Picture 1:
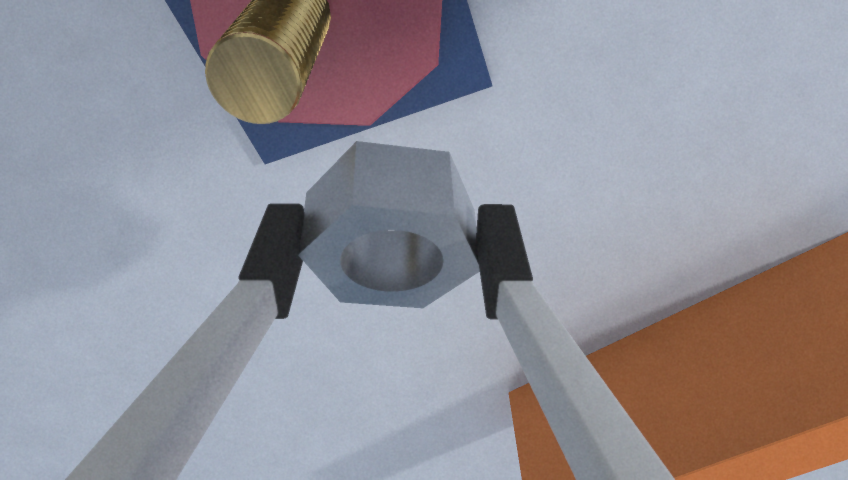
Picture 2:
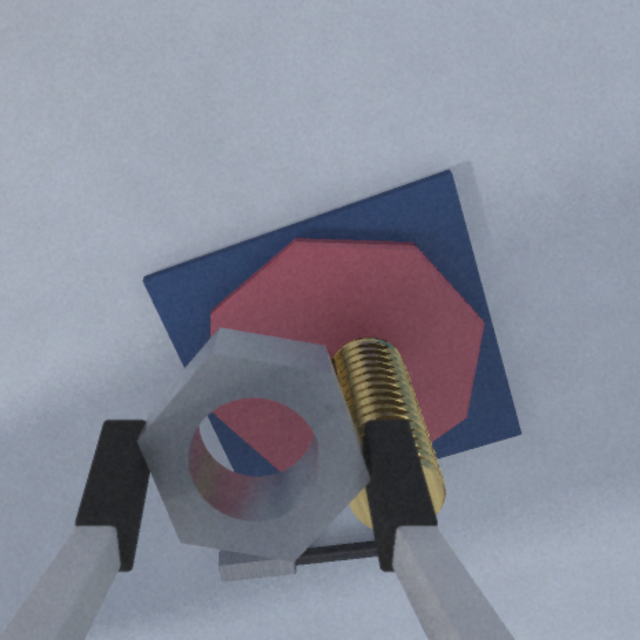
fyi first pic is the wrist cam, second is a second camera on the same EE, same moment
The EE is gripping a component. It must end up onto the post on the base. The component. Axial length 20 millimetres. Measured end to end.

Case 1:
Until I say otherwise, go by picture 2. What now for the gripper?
Swing the component's rear end 14.0 degrees away from the camera, pivoting on its leading end. Move the component 29 mm right and 33 mm away from the camera. Then slide it straight on.
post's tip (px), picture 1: (252, 81)
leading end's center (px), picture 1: (392, 200)
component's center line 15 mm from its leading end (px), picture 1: (392, 245)
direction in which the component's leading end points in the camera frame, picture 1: [-0.03, -0.79, 0.62]
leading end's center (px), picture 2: (256, 422)
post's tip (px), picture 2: (398, 498)
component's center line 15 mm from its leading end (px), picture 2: (255, 449)
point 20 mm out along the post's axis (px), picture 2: (413, 558)
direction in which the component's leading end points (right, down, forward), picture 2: [0.02, -0.22, 0.98]
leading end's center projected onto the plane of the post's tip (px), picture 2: (256, 398)
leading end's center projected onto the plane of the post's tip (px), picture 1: (393, 181)
